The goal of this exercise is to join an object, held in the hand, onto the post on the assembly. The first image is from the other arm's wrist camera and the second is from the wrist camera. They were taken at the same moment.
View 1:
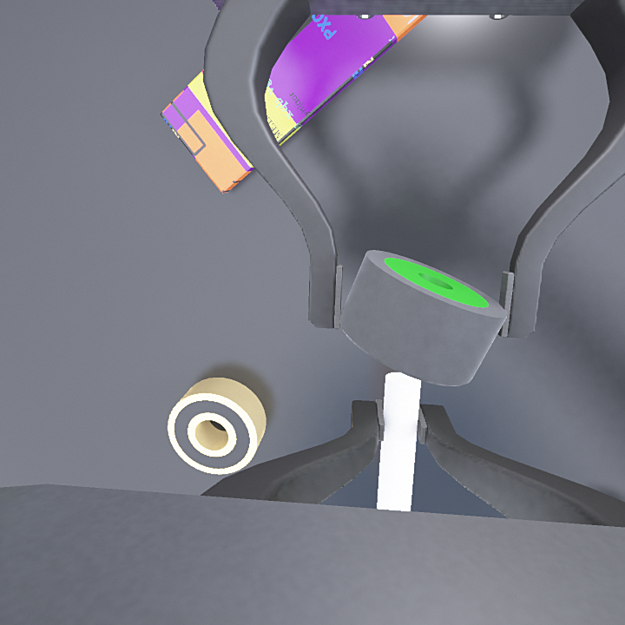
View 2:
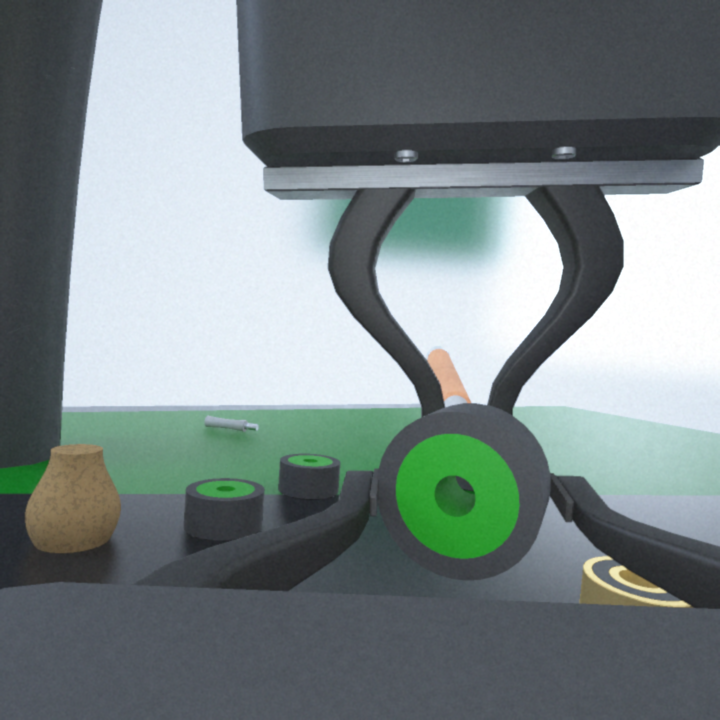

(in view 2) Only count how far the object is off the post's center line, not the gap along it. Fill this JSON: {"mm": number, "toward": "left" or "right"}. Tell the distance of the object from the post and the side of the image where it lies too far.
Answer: {"mm": 1, "toward": "left"}

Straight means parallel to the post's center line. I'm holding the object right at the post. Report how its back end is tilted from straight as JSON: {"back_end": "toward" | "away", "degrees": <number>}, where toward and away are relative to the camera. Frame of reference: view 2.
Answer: {"back_end": "toward", "degrees": 14}

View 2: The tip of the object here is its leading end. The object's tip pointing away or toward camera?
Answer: away

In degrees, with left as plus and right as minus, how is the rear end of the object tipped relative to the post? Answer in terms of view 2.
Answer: +16°

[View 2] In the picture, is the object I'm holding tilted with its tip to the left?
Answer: No

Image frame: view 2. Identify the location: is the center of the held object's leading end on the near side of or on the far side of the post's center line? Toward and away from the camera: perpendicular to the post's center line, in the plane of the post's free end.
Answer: far side

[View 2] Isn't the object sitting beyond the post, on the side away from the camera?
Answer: Yes
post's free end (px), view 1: (403,377)
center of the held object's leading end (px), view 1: (403,346)
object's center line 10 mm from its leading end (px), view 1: (420,311)
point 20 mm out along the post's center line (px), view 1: (409,298)
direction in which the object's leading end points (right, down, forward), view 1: [-0.35, 0.87, 0.34]
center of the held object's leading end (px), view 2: (473,476)
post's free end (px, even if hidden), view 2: (470,452)
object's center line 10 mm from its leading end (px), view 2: (463,486)
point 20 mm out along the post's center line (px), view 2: (481,484)
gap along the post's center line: 7 mm
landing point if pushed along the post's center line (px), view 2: (470,465)
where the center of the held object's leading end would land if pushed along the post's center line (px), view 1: (401,373)

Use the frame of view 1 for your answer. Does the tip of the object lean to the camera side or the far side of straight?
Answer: It leans to the far side, by 6°.
